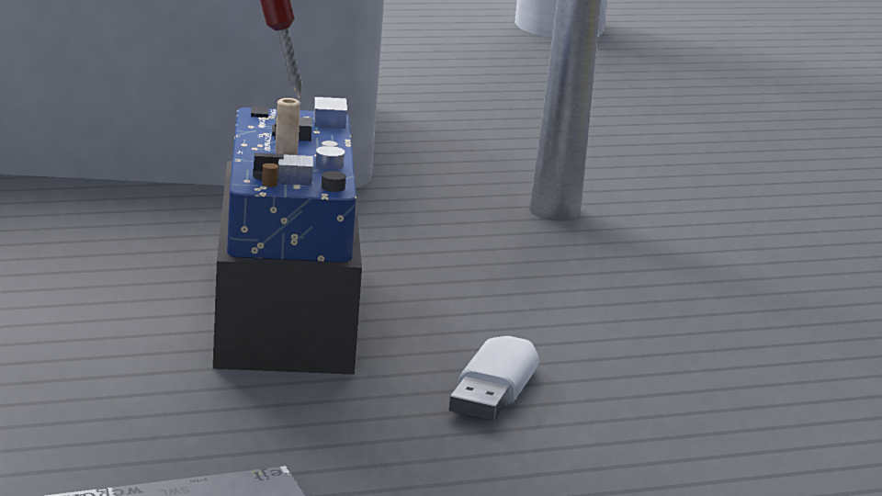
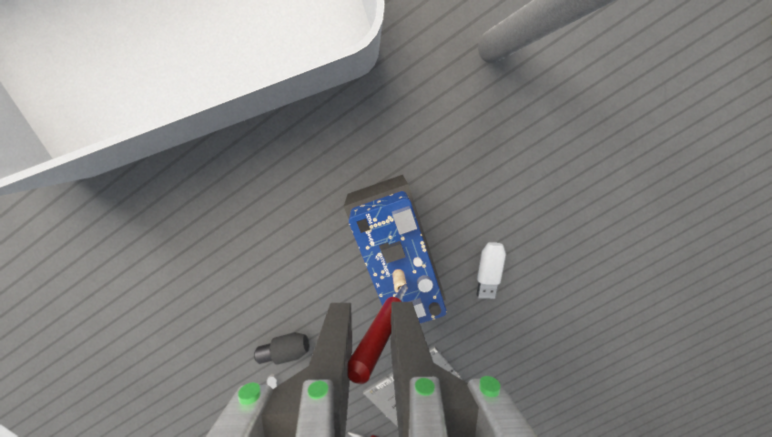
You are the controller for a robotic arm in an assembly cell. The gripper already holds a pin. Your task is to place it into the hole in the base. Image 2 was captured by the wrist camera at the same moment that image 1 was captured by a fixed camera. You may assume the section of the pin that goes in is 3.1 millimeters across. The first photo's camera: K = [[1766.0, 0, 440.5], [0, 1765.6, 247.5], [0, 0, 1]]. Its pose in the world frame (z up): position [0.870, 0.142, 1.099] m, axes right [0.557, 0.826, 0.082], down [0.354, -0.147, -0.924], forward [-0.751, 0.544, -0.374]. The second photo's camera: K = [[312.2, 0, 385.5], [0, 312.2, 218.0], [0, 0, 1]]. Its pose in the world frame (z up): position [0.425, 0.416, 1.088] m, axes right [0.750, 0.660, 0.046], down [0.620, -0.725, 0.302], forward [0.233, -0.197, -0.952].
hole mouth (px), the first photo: [289, 101]
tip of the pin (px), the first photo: [300, 99]
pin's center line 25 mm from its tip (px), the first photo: [276, 6]
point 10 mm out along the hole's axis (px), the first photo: [290, 64]
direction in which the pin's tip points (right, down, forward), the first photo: [0.23, 0.95, 0.22]
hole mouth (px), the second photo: [401, 288]
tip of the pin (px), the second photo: [405, 284]
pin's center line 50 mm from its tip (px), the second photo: [369, 349]
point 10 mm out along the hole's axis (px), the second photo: [403, 300]
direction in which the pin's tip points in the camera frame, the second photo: [0.29, -0.22, 0.93]
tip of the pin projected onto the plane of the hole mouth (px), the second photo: [405, 283]
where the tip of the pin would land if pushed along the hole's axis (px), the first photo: [300, 99]
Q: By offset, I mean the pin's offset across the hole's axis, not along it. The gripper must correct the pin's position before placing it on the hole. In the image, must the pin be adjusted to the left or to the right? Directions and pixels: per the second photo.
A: To the left
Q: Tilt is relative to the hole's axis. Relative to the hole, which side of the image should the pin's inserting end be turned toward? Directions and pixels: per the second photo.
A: Left
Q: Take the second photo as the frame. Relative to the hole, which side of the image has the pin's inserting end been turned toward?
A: Right
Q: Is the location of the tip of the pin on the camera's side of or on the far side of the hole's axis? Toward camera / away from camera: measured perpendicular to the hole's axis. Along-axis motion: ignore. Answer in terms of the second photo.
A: camera's side
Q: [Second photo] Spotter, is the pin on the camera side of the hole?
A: Yes
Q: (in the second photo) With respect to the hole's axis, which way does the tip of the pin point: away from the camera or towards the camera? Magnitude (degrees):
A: away, 8°
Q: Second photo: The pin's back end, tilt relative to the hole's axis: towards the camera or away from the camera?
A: towards
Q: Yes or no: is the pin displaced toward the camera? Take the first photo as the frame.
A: No
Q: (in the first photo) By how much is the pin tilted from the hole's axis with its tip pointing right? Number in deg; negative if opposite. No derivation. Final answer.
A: 17
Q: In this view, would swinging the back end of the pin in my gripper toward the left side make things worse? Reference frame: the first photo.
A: Yes
